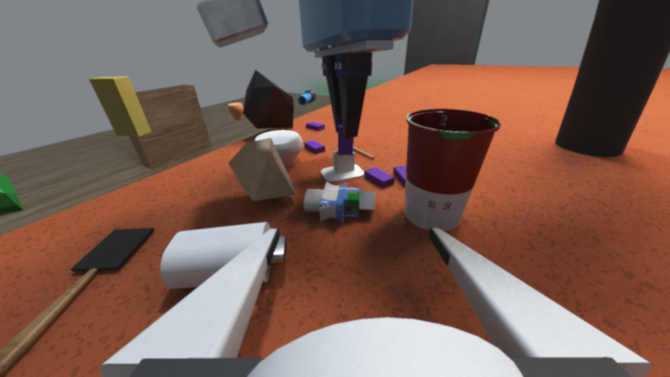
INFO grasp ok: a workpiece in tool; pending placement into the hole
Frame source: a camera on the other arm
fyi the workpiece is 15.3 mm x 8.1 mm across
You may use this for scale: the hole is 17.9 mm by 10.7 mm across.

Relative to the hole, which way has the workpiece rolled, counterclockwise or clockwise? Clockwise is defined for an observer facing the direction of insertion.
clockwise
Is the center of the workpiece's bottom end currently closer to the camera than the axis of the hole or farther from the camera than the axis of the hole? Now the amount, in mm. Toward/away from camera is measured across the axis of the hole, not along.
Hard to tell from this view: probably between 10.0 mm closer and 2.0 mm farther. I'd look again from closer, or from another side.
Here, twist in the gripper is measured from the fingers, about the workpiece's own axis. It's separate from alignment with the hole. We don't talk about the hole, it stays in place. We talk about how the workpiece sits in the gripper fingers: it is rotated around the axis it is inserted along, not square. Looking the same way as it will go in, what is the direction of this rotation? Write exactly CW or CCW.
CW
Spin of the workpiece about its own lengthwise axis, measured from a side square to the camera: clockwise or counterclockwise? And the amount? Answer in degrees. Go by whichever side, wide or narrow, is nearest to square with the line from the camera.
Can't tell exactly from this view: somewhere between 14 degrees clockwise and 19 degrees counterclockwise. I'd look again from closer, or from another side.
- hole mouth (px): (343, 152)
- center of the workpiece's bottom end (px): (345, 153)
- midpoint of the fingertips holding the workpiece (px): (346, 135)
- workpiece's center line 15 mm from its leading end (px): (345, 139)
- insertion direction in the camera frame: [0.03, 0.86, 0.51]
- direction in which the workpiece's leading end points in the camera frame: [-0.01, 0.86, 0.52]
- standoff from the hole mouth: 1.0 mm
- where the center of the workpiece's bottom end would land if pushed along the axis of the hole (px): (345, 154)
